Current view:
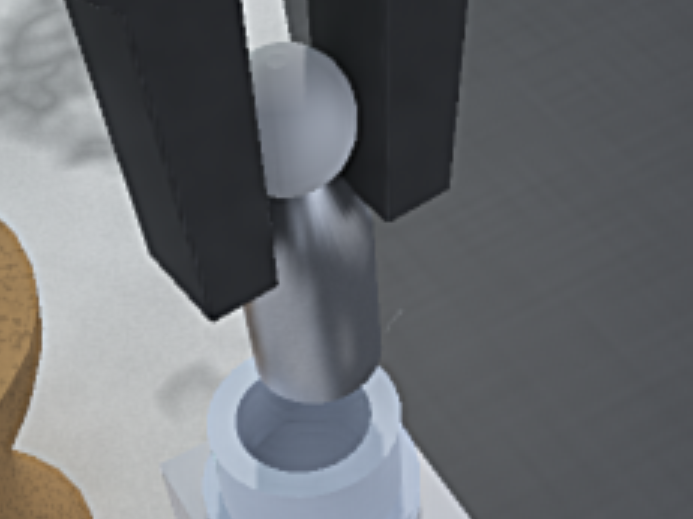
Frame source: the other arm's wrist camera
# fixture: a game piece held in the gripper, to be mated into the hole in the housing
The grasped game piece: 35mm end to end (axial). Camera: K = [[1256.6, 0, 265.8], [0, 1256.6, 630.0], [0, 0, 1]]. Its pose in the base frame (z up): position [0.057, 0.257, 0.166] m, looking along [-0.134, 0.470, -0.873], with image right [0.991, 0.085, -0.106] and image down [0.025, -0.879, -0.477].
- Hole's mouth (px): (302, 416)
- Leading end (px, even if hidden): (317, 354)
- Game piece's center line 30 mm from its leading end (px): (283, 110)
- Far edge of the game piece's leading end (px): (312, 309)
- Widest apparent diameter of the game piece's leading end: 118 px
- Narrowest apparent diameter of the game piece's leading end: 93 px
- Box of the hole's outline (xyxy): [235, 363, 370, 472]
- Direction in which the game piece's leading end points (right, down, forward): [0.13, 0.44, 0.89]
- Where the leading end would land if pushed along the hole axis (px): (322, 397)
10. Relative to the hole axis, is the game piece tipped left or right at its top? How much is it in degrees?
Left, 1°
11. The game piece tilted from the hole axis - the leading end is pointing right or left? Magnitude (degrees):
Right, 1°
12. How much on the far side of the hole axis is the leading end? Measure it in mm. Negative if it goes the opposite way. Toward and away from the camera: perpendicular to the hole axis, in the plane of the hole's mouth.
+2.1
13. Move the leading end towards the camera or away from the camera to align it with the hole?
Towards
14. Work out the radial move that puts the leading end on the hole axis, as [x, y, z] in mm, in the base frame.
[-1.9, -2.4, 0.0]
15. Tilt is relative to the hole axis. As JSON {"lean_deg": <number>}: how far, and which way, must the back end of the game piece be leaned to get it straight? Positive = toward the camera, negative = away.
{"lean_deg": -2}
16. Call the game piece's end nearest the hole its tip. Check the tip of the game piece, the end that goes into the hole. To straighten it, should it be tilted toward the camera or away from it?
Toward the camera
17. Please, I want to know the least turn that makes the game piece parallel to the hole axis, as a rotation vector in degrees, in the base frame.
[-2, 1, 0]
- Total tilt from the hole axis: 2°
